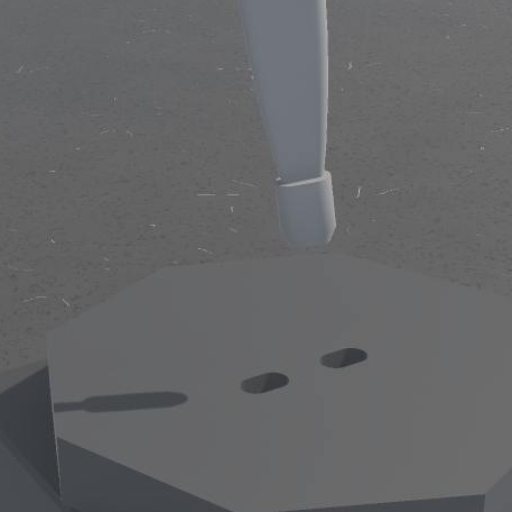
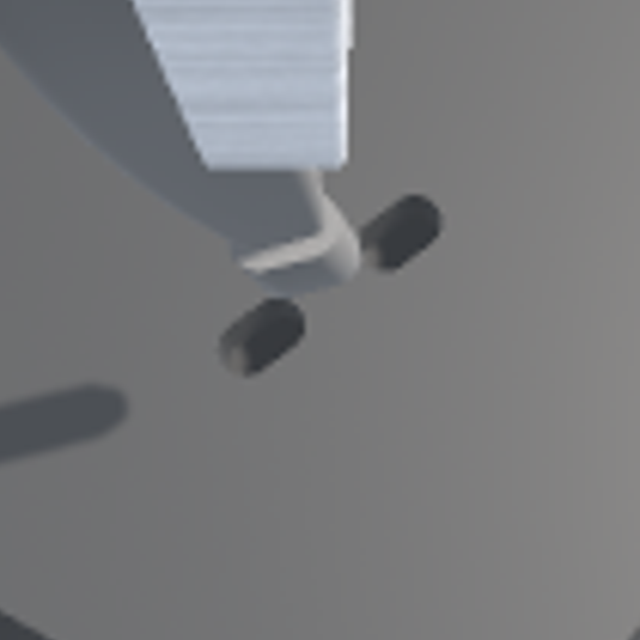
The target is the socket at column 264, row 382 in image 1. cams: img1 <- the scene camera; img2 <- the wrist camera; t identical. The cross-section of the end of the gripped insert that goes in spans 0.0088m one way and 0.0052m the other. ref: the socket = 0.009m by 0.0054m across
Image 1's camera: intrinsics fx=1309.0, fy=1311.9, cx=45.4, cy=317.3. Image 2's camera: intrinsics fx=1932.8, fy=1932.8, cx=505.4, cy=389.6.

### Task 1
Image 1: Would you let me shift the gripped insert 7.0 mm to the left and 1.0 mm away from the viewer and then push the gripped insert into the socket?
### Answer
No. Swing the gripped insert's top 7 deg to the right, pivoting on its lower end. Twist it 25 deg anticlockwise, as seen from its top. Then make that move, and slide it straight in.
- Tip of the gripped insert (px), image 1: (309, 242)
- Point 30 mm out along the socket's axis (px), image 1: (265, 220)
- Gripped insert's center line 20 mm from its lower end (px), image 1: (296, 123)
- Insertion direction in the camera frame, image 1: [0.07, 0.89, 0.45]
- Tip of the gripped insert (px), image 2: (313, 268)
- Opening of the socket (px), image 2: (261, 336)
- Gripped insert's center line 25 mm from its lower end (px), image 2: (239, 175)
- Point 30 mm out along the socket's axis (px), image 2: (221, 250)
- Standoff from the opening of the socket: 26.7 mm
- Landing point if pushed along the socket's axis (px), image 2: (336, 343)
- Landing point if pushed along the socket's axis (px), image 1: (306, 386)
